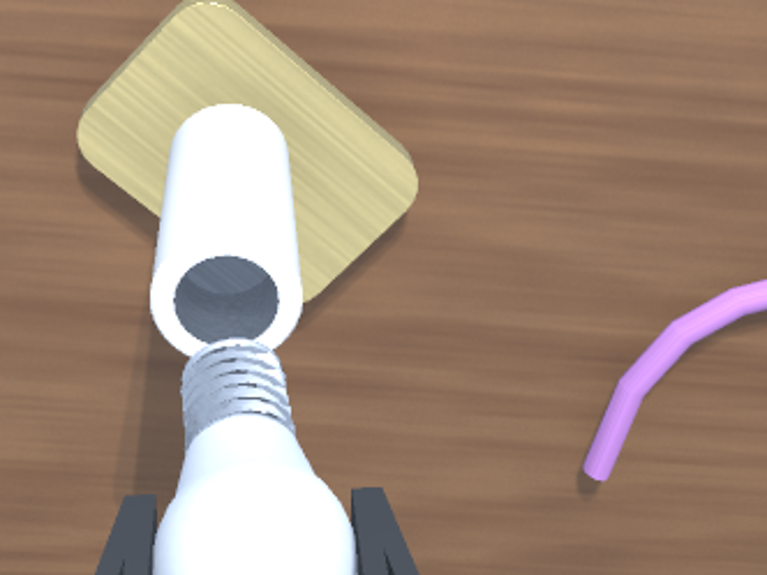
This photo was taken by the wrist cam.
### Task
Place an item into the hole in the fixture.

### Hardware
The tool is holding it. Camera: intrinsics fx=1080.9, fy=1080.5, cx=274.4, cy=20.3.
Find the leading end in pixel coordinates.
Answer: (232, 375)
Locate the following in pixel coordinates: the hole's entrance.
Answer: (226, 301)
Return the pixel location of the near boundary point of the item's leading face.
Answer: (233, 336)
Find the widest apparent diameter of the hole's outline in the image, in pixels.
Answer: 105
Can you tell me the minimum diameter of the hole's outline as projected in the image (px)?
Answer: 90
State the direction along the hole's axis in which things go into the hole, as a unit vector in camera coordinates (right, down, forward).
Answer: [-0.03, -0.32, 0.95]
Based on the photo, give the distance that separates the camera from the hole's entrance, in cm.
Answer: 16.5 cm
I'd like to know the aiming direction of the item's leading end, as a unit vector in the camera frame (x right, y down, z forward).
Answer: [-0.12, -0.43, 0.89]
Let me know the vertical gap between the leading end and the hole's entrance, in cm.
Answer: 1.69
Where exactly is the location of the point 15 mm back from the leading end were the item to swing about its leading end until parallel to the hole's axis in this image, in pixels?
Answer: (231, 454)
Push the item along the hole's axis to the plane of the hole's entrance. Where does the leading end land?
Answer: (232, 303)
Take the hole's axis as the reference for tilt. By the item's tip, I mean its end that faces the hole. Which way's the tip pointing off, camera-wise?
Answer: Toward the camera.
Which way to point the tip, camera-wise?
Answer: Away from the camera.
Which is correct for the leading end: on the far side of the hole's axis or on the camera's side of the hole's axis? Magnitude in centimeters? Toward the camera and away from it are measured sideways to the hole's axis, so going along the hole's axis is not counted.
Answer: 0.02 cm to the far side
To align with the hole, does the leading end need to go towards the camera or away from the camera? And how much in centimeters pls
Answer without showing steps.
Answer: 0.02 cm towards
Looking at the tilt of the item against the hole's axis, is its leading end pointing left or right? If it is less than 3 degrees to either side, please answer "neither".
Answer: left
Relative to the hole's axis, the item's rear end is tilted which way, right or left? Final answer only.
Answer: right
